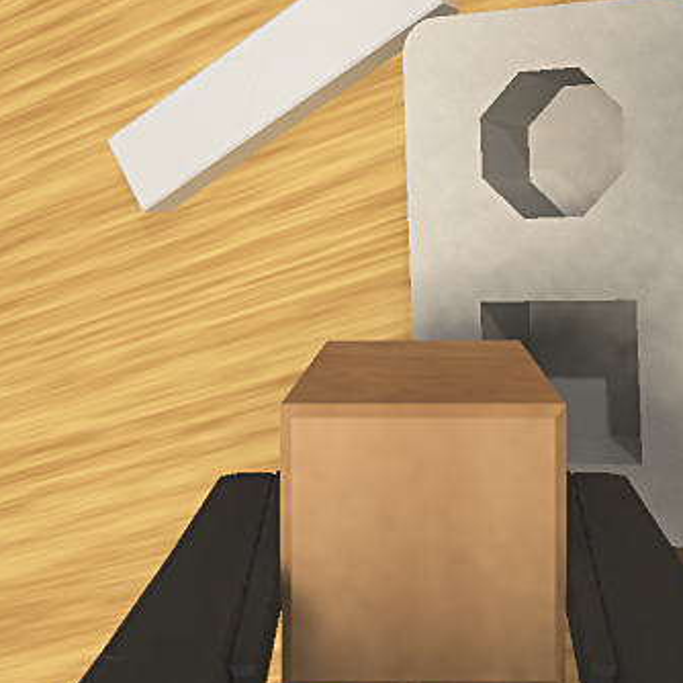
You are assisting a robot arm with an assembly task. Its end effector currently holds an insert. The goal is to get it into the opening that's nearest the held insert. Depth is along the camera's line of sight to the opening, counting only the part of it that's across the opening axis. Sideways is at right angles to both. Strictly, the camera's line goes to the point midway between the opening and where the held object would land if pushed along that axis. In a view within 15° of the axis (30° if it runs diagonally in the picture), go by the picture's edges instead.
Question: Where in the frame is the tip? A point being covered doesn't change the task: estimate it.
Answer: x=423, y=434
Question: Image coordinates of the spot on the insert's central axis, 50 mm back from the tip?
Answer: x=423, y=533
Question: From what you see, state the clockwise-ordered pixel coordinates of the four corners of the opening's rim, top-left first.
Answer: x=480, y=301, x=636, y=299, x=642, y=465, x=485, y=459
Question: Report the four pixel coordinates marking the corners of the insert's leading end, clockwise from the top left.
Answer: x=336, y=348, x=510, y=348, x=510, y=521, x=336, y=521
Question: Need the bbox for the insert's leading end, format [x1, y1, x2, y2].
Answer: [336, 348, 510, 521]
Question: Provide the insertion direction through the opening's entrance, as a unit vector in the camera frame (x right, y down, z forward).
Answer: [0.38, -0.01, 0.93]
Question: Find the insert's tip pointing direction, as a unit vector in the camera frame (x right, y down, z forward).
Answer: [0.00, -0.01, 1.00]
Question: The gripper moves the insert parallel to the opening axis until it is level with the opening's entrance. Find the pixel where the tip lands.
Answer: x=514, y=395
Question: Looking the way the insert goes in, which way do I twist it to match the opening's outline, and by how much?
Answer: Counterclockwise, 2.2°
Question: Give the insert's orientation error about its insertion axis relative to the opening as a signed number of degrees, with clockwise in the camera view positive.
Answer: 2.2°
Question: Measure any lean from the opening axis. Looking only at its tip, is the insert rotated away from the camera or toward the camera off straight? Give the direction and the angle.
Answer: Away from the camera, 20.2°
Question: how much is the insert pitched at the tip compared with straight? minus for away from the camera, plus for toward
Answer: -20.2°
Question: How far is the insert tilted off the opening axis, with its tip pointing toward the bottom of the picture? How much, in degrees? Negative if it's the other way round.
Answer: -9.3
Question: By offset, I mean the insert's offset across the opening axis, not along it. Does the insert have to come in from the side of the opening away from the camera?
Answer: Yes
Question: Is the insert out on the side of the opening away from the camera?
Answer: Yes
